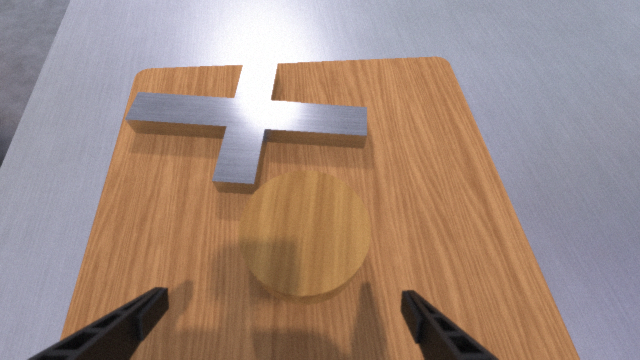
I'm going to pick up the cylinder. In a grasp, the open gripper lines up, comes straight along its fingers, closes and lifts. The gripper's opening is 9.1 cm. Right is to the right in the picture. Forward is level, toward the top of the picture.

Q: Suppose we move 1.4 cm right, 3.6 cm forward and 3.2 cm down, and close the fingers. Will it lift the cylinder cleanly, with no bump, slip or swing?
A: Yes.

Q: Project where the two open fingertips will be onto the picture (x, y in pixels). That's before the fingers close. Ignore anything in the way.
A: [233, 237] and [402, 239]

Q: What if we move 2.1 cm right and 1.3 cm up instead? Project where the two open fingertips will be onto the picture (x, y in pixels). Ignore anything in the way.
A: [214, 291] and [469, 294]

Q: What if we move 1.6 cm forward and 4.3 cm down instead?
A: [207, 279] and [376, 282]
